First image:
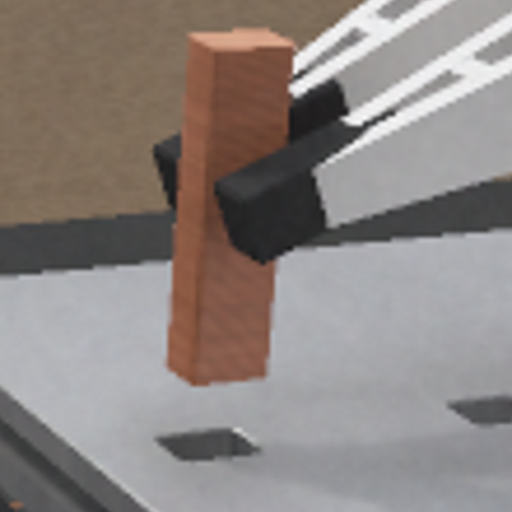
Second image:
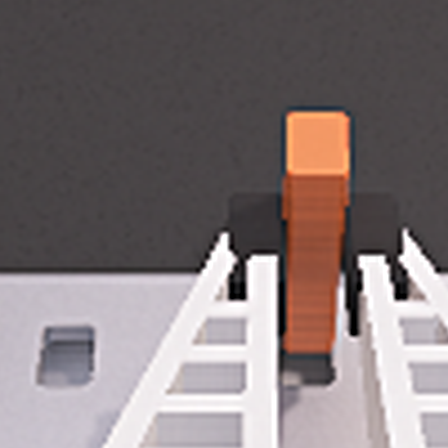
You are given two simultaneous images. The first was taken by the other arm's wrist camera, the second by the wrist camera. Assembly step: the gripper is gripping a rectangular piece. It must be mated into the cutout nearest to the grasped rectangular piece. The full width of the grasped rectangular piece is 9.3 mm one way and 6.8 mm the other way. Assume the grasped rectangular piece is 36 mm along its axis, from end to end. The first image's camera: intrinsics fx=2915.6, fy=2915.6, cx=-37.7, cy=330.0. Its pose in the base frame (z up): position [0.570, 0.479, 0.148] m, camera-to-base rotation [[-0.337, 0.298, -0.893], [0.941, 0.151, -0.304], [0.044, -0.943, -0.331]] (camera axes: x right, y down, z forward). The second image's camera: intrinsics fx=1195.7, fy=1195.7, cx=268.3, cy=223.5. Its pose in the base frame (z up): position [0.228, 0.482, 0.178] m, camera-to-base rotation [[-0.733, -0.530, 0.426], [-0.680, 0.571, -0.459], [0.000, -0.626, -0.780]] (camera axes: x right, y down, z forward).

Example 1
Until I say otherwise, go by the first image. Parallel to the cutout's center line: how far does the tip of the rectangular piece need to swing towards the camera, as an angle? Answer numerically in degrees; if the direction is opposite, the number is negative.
0
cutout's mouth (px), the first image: (209, 444)
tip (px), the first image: (216, 371)
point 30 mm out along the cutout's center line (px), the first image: (230, 174)
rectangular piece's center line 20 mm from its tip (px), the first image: (230, 190)
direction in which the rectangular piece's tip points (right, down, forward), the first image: [-0.04, 0.94, 0.33]
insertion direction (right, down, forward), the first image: [-0.04, 0.94, 0.33]
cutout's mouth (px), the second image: (305, 354)
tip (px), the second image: (308, 323)
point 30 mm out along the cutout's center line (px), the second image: (311, 220)
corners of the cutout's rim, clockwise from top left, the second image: (279, 325), (330, 325), (333, 384), (279, 384)
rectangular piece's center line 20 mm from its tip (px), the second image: (313, 231)
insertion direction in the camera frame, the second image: [0.00, 0.63, 0.78]
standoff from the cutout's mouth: 8 mm
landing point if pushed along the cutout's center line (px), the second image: (307, 355)
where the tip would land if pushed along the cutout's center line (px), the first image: (210, 443)
